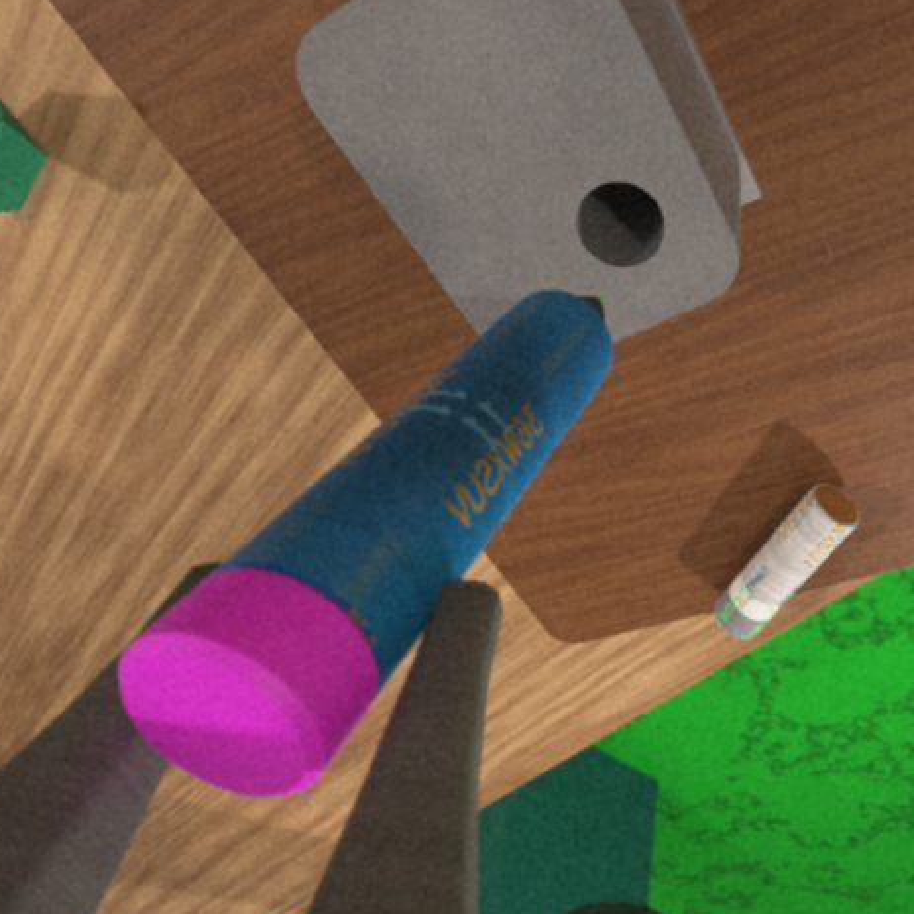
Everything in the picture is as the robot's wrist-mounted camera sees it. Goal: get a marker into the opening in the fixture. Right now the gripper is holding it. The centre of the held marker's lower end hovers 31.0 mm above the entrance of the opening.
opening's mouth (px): [620, 225]
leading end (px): [599, 300]
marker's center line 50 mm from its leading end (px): [481, 430]
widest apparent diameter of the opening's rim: 91 px
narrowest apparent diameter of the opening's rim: 83 px
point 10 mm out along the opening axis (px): [614, 247]
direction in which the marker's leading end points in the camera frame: [0.22, -0.53, 0.82]
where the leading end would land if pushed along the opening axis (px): [619, 225]
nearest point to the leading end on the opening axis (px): [600, 300]
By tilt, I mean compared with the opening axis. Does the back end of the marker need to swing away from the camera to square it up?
Yes
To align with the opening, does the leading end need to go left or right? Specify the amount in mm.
right, 0.2 mm
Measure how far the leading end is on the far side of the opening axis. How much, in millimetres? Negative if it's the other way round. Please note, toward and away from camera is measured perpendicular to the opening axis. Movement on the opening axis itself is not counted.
-0.1
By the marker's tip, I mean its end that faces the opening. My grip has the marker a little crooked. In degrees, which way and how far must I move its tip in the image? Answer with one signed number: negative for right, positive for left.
11°
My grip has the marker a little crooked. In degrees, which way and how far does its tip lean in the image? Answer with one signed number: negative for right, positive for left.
-11°
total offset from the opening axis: 0.2 mm
